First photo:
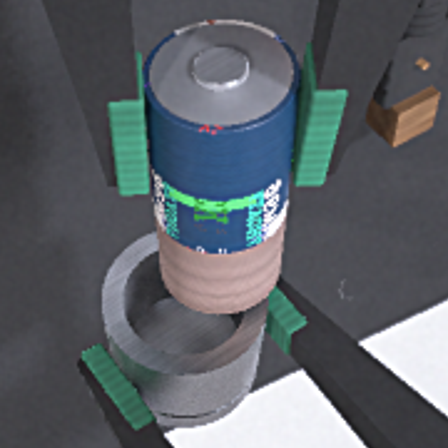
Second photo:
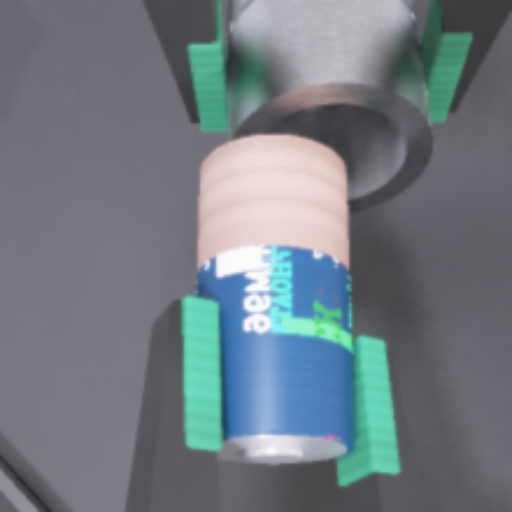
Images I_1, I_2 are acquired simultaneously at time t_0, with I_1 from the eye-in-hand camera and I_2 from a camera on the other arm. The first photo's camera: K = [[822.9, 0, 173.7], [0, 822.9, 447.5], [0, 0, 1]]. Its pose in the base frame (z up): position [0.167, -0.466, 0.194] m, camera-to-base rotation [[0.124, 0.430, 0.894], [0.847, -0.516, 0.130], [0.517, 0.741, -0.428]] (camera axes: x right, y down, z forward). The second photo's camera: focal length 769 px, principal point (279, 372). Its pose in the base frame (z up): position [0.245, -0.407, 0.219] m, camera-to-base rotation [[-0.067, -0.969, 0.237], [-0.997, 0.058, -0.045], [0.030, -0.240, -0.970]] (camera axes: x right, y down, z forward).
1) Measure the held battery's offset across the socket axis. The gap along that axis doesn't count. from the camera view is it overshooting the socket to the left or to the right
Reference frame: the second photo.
to the left

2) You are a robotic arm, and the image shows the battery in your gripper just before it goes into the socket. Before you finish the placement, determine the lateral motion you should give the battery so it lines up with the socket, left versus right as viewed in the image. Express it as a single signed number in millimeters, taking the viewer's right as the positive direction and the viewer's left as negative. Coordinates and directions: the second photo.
+10.3 mm

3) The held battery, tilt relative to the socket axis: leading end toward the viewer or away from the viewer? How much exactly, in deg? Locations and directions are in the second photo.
Toward, 6.5°

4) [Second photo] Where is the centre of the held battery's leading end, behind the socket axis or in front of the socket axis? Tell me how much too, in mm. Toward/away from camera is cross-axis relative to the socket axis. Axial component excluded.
Behind, 0.9 mm

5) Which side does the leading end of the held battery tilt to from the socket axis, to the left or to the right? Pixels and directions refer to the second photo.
Right

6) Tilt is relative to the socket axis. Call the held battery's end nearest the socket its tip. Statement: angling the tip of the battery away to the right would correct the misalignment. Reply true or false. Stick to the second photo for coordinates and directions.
false
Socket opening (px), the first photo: (184, 298)
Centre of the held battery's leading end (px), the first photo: (220, 265)
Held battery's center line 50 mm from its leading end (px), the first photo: (220, 72)
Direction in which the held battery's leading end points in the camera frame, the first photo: [0.05, 0.43, 0.90]
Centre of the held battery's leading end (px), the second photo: (273, 174)
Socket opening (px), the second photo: (330, 157)
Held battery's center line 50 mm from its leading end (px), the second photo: (274, 451)
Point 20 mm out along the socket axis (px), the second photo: (338, 254)
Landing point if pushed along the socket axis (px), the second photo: (272, 165)
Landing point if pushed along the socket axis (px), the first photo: (219, 270)
